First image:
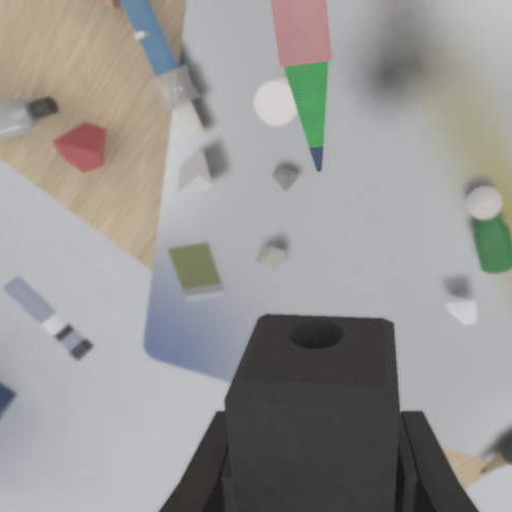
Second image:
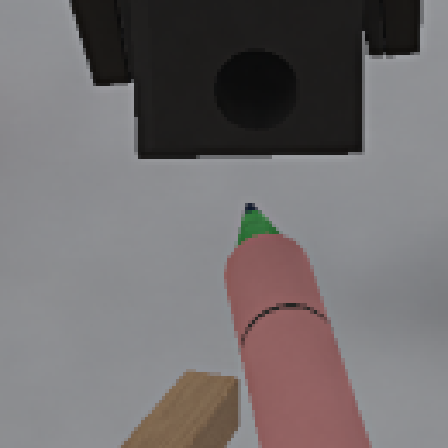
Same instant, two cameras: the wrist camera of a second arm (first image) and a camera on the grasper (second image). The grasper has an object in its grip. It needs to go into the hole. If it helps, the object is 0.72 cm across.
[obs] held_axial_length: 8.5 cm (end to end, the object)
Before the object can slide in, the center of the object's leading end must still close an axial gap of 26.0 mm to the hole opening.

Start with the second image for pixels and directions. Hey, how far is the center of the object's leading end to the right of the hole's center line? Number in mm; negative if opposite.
-0.5
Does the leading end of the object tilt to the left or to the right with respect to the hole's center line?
Left
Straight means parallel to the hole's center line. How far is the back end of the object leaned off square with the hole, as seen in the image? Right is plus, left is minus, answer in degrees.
6°
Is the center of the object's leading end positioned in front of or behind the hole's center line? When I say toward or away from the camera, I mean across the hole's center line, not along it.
Behind
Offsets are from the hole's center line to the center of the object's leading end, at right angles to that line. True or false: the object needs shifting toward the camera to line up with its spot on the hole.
True
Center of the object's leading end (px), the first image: x=319, y=171
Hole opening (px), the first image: x=316, y=333
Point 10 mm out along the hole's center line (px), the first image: x=315, y=277
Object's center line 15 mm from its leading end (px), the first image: x=305, y=62
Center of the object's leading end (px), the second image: x=249, y=206
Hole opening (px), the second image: x=256, y=90
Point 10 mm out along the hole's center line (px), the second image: x=255, y=122
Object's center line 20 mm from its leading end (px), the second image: x=275, y=300
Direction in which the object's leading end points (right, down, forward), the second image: [-0.19, -0.30, 0.93]
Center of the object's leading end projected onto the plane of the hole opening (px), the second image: x=251, y=112
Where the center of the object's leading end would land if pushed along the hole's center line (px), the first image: x=321, y=326
